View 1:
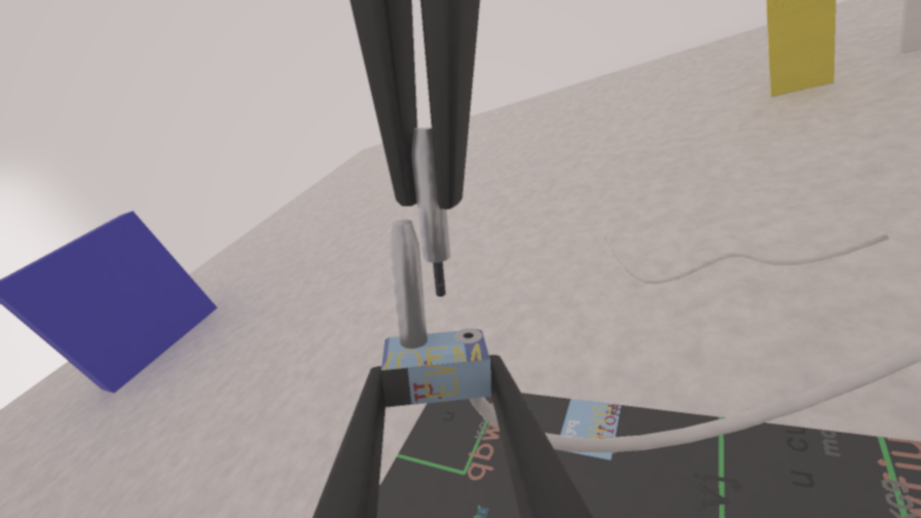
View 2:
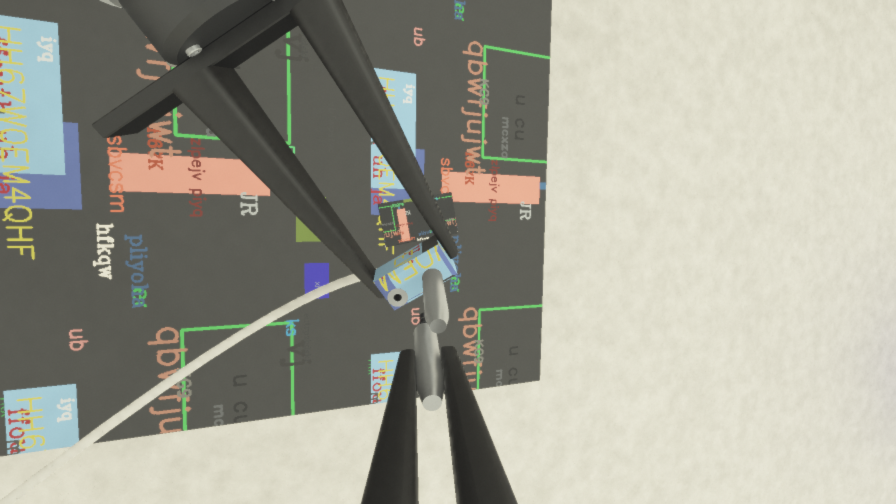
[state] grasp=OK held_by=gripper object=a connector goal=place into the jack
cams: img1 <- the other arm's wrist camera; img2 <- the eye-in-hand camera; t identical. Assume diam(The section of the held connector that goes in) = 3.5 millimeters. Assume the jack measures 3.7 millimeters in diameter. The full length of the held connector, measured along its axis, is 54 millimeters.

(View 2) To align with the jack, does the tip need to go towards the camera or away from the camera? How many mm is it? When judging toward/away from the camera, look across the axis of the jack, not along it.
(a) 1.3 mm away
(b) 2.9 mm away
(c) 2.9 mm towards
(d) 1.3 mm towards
c
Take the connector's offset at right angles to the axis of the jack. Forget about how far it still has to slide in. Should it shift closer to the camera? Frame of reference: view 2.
Yes
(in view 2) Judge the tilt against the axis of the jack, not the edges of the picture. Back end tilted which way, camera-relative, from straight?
Toward the camera.
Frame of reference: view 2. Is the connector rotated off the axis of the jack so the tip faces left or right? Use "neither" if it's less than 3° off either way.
neither
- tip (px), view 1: (441, 295)
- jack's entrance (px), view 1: (468, 335)
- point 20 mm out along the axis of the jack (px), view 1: (465, 280)
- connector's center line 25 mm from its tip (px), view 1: (433, 224)
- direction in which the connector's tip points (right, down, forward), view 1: [0.07, 0.92, 0.38]
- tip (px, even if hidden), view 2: (423, 315)
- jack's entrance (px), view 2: (397, 297)
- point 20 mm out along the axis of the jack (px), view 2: (396, 320)
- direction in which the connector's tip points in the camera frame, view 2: [-0.11, -0.33, 0.94]
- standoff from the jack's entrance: 11.4 mm
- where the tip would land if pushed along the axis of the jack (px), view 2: (422, 302)
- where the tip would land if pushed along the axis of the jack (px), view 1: (443, 325)
